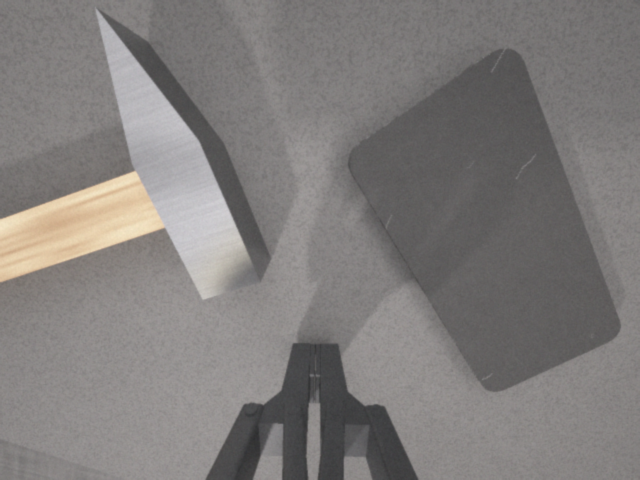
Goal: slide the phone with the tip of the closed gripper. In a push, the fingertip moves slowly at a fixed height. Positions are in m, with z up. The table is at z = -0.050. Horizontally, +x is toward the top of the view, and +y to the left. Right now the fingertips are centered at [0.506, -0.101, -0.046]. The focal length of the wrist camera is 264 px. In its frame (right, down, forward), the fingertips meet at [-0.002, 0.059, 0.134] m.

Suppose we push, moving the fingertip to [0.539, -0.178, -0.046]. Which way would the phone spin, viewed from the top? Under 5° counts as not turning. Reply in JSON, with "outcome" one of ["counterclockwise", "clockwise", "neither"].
{"outcome": "counterclockwise"}
